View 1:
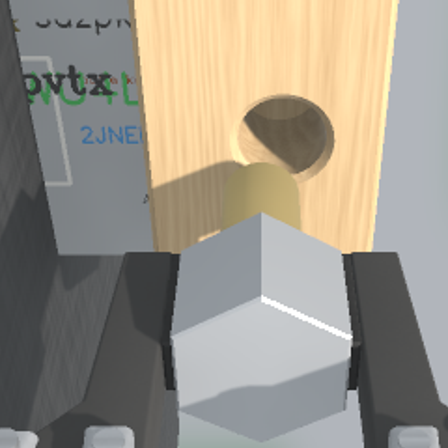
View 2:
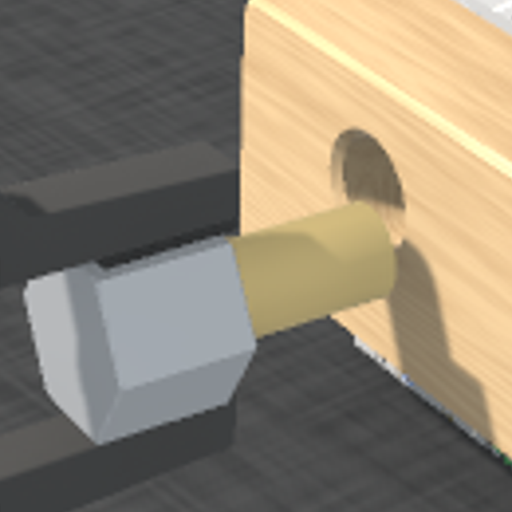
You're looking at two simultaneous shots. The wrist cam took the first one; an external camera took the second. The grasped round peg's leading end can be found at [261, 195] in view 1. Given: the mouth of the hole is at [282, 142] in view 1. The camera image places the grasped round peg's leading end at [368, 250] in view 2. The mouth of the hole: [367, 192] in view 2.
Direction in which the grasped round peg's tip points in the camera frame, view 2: [0.83, -0.14, 0.53]
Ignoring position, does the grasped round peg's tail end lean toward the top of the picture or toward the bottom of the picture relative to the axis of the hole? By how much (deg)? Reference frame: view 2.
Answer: Up, 1 deg
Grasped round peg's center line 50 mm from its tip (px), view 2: [105, 329]
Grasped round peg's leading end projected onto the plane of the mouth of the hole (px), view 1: [261, 180]
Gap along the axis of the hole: 6.2 mm
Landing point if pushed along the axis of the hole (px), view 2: [399, 240]
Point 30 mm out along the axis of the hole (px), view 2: [218, 239]
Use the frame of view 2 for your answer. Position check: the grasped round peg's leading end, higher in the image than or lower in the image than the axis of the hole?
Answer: Lower
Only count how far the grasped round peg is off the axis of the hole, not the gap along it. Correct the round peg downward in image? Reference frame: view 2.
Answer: No
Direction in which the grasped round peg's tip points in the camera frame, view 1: [0.00, -0.63, 0.78]
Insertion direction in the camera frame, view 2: [0.81, -0.15, 0.56]
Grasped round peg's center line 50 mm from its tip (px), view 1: [261, 351]
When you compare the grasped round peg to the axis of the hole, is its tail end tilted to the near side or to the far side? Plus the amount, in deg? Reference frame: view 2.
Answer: Far side, 2 deg
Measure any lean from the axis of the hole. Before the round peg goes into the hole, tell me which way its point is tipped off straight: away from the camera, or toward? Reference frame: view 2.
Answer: Toward
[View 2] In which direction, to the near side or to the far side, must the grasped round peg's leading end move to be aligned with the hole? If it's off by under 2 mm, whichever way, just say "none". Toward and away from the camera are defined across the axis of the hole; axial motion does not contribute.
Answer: Far side
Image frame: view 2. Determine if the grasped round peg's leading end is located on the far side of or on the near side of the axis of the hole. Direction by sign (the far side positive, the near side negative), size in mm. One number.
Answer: -5.4
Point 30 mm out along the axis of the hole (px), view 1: [285, 224]
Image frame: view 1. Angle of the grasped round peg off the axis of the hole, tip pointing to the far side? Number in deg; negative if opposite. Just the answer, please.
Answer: 2
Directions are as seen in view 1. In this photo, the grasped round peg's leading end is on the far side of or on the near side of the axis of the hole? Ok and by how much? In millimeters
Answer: Far side, 9.6 mm
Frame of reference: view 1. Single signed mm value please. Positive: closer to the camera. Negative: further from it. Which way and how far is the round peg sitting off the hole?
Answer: -9.6
